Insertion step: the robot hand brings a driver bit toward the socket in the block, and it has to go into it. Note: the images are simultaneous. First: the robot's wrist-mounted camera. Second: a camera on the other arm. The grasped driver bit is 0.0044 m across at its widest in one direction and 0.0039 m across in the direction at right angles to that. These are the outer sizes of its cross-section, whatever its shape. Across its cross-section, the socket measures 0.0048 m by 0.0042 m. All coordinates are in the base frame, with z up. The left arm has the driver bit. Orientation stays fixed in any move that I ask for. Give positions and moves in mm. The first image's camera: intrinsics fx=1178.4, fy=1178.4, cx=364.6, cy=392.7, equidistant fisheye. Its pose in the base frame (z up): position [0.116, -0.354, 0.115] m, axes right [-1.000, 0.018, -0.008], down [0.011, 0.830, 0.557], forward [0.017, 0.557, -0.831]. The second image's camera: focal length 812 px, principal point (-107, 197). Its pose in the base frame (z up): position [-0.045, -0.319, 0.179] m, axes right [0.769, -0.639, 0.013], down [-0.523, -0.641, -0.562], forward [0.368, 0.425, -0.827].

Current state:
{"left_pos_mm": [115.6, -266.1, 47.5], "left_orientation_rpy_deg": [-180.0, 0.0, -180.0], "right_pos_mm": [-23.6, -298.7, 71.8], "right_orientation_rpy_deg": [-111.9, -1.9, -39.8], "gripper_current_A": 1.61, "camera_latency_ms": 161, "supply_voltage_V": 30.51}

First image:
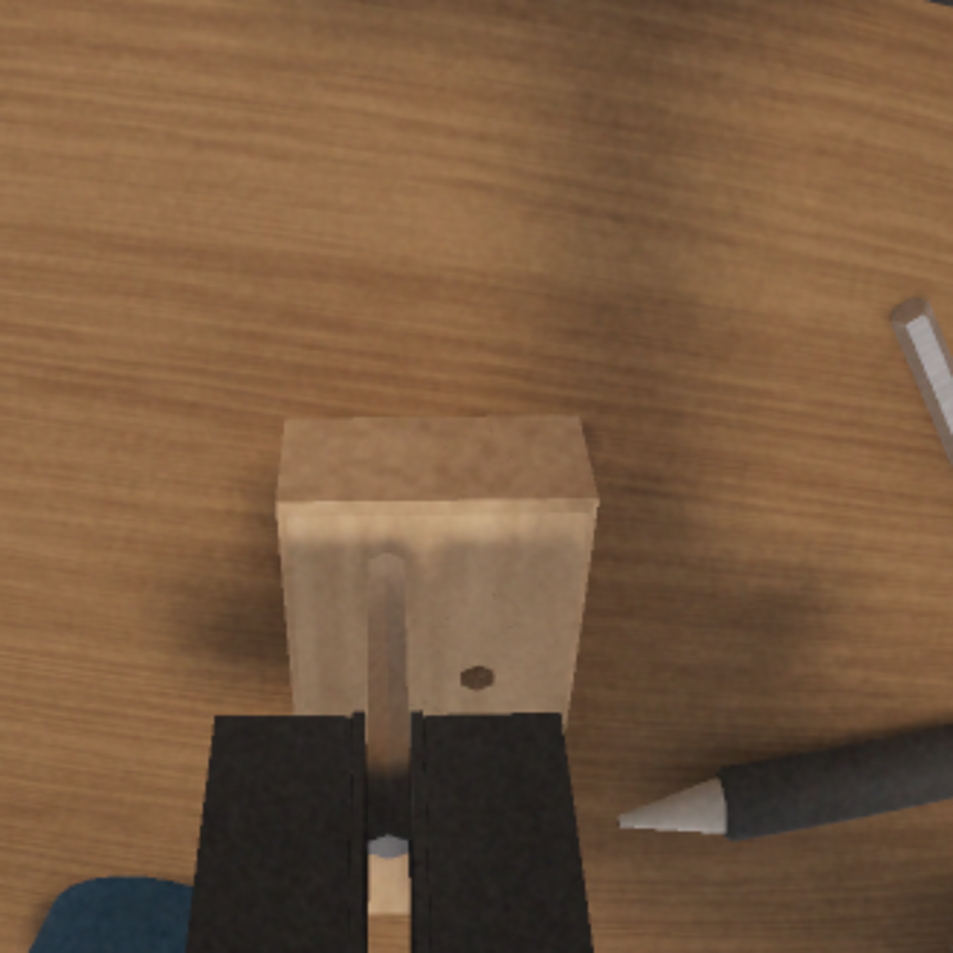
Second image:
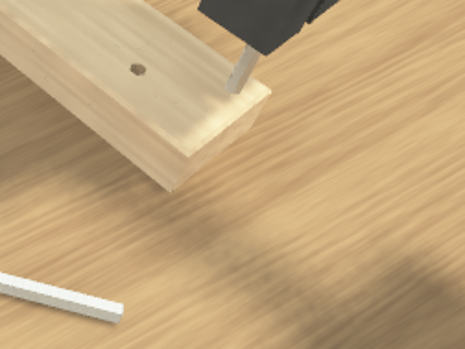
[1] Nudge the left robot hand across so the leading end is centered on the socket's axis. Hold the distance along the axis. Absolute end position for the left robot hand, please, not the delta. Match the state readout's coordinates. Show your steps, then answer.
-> Now at [115.6, -266.1, 47.5]
Move by [-11.1, 21.6, 0.0]
x: 115.6 - 11.1 = 104.5
y: -266.1 + 21.6 = -244.5
z: 47.5 + 0.0 = 47.5
So: [104.5, -244.5, 47.5]

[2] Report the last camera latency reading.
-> 161 ms
